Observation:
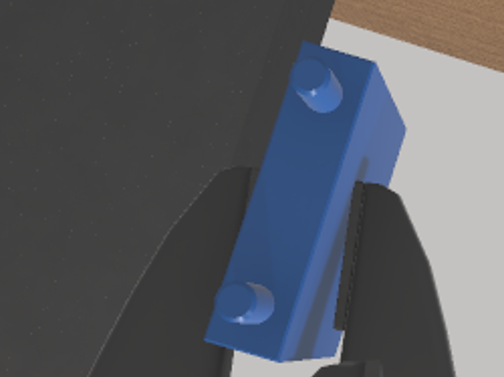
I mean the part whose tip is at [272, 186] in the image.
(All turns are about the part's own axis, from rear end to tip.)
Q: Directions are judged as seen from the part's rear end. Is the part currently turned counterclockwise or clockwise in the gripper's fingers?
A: Counterclockwise
